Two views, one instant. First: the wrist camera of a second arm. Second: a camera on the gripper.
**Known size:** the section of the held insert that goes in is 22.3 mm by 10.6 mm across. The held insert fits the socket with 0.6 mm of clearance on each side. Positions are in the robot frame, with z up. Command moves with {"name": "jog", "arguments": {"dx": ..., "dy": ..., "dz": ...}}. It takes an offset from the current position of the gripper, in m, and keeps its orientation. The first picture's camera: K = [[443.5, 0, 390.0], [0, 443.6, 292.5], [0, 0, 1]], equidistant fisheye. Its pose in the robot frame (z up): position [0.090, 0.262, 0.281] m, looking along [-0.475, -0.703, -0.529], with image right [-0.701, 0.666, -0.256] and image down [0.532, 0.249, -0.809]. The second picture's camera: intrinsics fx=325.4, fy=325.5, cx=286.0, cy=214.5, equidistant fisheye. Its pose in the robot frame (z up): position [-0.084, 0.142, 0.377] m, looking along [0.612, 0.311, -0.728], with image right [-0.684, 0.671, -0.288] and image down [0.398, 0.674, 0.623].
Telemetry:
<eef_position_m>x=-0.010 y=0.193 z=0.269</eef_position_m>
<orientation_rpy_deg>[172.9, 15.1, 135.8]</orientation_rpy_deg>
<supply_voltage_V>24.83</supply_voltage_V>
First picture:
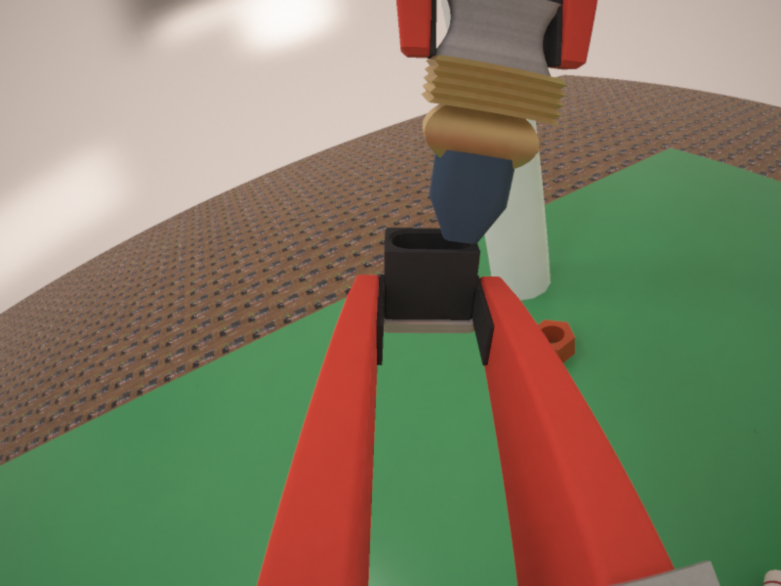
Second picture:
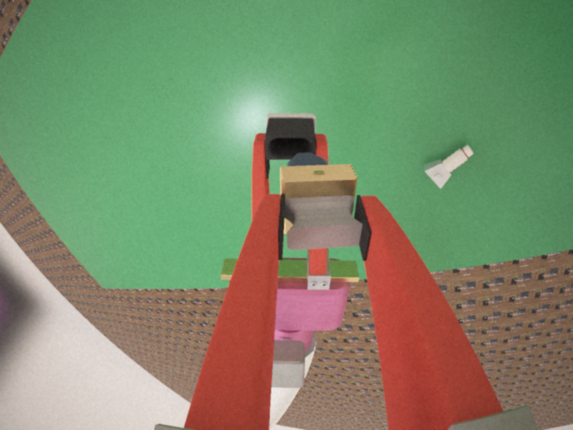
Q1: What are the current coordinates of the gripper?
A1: x=-0.010 y=0.193 z=0.269
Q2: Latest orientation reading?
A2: [172.9, 15.1, 135.8]
